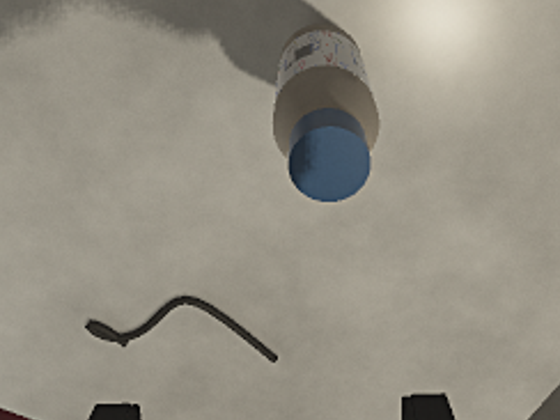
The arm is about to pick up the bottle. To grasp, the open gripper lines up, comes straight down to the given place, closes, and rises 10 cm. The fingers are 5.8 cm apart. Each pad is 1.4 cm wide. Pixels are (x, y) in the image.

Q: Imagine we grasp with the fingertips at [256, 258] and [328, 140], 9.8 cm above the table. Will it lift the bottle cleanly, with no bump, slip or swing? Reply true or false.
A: false
